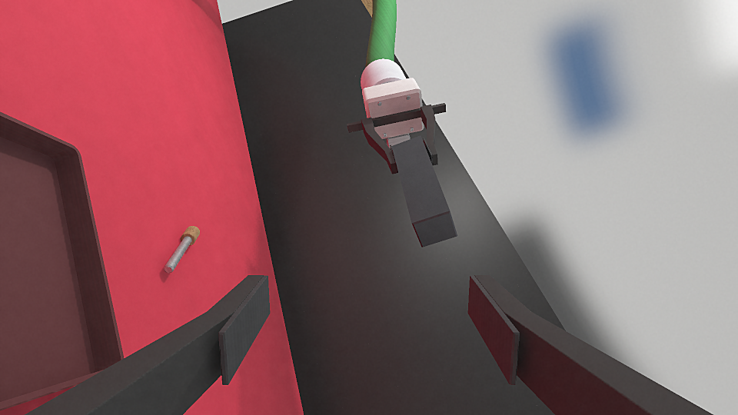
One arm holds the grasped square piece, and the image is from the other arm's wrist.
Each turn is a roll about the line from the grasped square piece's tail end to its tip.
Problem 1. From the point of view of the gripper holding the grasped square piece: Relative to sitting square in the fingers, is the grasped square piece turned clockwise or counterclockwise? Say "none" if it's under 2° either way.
Clockwise
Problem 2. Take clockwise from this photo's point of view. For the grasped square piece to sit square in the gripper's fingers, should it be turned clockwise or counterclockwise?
Clockwise
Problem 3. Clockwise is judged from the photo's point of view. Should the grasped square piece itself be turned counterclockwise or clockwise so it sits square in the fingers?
Clockwise
